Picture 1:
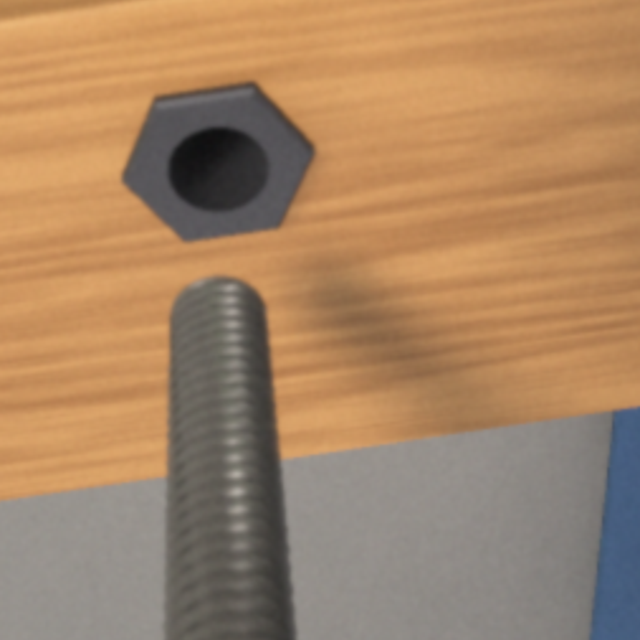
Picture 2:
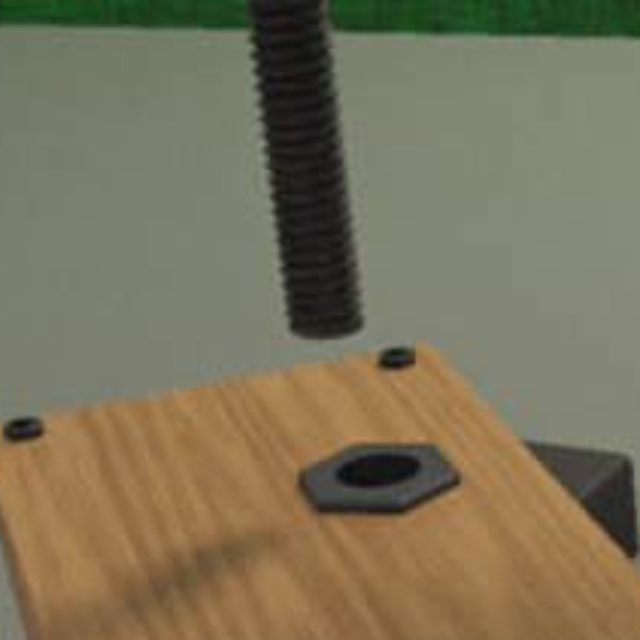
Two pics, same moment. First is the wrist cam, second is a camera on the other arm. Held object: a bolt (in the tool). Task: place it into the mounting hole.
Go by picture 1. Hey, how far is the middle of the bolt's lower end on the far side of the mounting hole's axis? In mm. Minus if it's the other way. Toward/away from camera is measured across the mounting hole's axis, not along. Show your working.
Picture 1: tip at (218, 313), mounting hole at (218, 170)
Picture 2: tip at (326, 327), mounting hole at (377, 470)
Let g be the gap along the axis, d the offset away from picture 1's camera, and s the offset to the right in picture 1
s ≈ -0.1 mm
In picture 1 it looks 11.2 mm out along the axis: 0.57 g + 0.82 d = 11.2
In picture 2 it looks 14.4 mm out along the axis: 0.92 g - 0.02 d - 0.38 s = 14.4
Solving: g = 15.7 mm, d = 2.8 mm
Final answer: +2.8
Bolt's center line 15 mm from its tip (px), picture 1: (223, 454)
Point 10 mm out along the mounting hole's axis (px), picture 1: (219, 240)
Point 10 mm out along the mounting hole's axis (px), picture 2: (363, 378)
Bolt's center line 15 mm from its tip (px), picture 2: (307, 175)
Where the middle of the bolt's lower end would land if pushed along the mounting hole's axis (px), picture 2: (350, 473)
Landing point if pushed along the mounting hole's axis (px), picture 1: (217, 196)

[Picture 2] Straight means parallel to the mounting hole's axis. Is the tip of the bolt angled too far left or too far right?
Too far left
